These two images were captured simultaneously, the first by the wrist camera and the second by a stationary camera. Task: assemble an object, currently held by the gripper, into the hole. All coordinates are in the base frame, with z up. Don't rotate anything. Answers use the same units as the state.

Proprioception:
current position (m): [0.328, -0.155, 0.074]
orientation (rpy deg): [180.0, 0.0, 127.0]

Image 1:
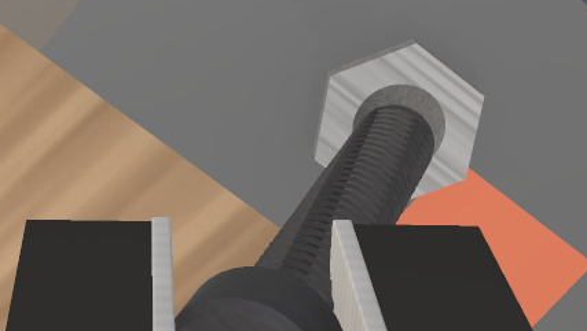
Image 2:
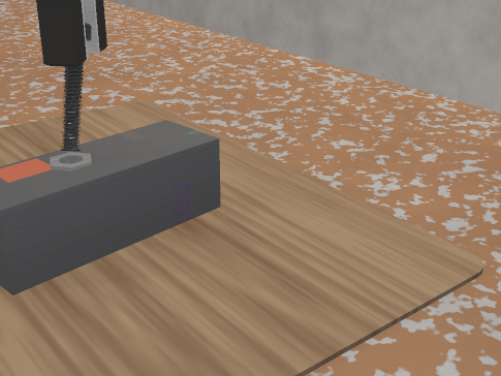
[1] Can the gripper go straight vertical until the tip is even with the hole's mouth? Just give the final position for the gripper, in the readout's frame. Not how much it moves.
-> [0.328, -0.155, 0.071]
